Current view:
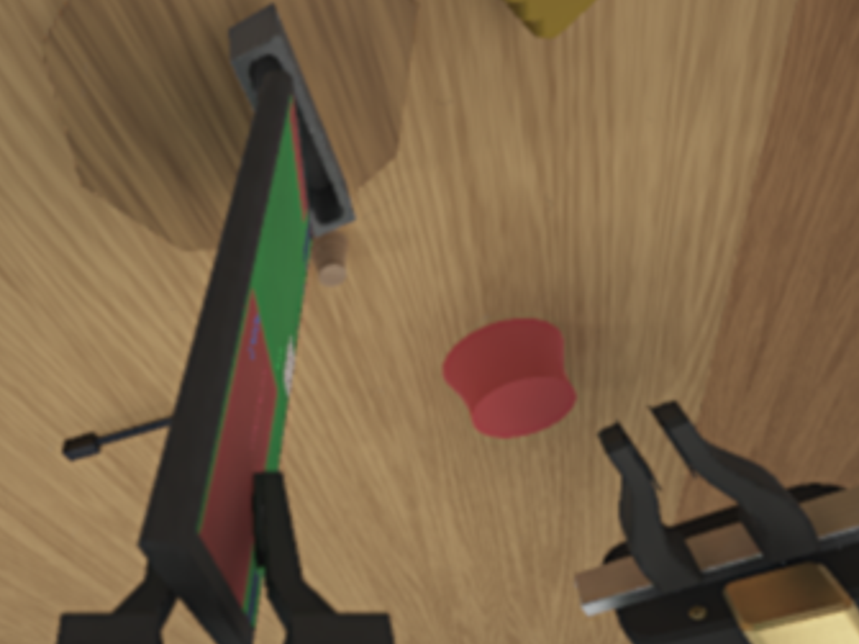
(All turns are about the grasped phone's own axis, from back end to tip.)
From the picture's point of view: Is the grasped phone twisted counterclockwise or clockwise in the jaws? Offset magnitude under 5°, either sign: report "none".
Counterclockwise
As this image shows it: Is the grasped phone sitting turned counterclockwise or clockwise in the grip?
Counterclockwise
